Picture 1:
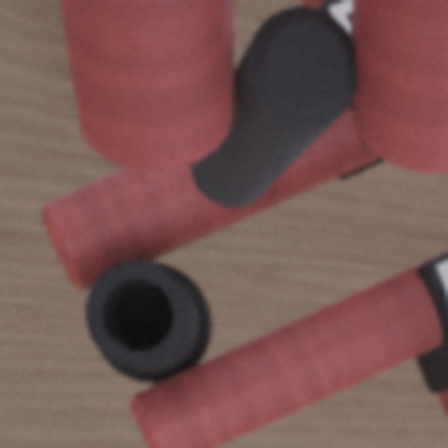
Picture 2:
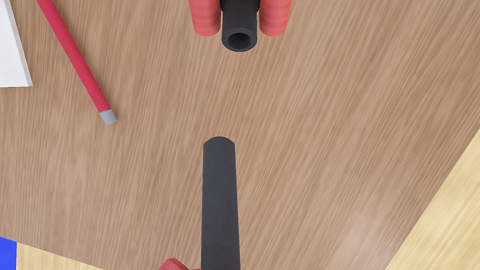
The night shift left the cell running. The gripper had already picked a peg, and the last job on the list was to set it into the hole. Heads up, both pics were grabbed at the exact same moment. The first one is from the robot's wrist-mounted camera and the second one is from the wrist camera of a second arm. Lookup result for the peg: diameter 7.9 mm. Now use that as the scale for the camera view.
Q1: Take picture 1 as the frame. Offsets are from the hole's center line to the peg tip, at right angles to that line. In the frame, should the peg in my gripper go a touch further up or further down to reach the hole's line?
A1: down
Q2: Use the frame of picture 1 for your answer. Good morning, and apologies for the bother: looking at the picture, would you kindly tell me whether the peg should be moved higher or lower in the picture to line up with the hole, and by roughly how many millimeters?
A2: Lower, by 11.1 mm
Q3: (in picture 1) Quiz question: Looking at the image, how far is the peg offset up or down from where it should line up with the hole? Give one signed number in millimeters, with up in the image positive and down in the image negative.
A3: +11.1 mm
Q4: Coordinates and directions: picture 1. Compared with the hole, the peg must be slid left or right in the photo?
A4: Left
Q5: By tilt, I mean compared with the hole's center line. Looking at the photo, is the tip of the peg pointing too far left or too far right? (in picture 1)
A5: It's pointing too far left.
